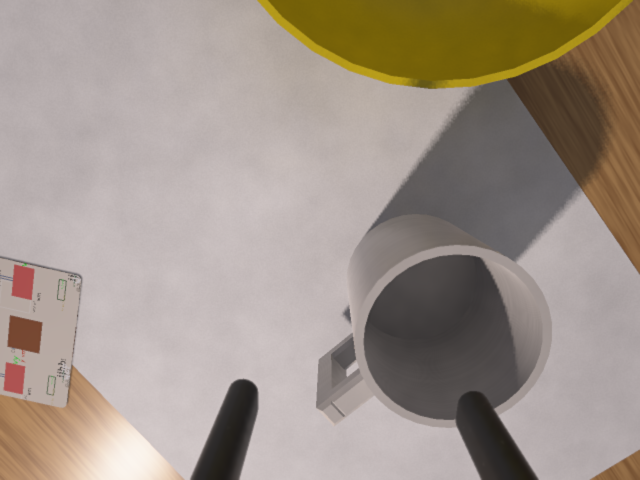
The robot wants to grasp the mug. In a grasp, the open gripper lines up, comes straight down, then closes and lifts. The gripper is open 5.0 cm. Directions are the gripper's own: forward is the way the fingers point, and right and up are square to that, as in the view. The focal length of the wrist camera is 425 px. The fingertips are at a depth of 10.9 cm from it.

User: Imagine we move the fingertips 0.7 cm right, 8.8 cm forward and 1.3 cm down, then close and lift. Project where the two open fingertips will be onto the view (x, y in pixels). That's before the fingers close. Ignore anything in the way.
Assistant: (304, 317) and (411, 322)

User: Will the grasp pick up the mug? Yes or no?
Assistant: Yes
